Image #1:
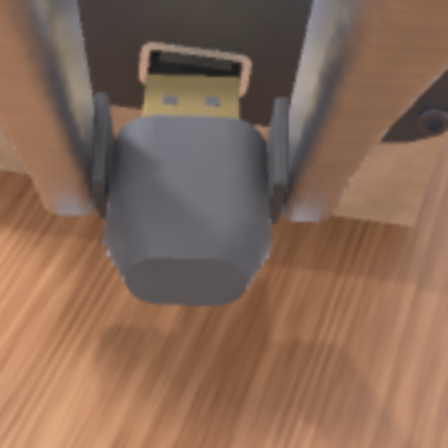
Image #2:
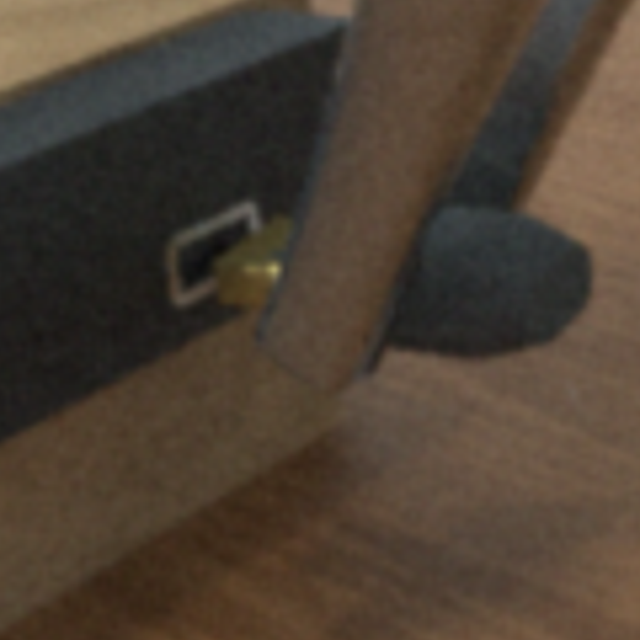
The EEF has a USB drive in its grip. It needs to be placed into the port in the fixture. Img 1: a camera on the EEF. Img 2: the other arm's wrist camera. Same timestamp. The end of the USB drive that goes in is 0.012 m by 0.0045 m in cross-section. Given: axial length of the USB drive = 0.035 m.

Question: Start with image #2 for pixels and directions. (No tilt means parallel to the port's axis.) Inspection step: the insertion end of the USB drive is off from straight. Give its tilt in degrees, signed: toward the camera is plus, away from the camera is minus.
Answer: 2°

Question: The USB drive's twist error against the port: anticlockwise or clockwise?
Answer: The twist error is anticlockwise.

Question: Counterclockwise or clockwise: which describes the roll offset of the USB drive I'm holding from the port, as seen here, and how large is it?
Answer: Counterclockwise, 5°.

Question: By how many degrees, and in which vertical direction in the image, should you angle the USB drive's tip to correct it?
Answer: 3° up

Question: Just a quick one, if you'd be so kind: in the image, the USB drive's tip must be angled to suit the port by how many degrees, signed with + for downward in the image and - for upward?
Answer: -3°

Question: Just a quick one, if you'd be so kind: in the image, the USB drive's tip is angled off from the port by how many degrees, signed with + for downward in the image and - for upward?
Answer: +3°
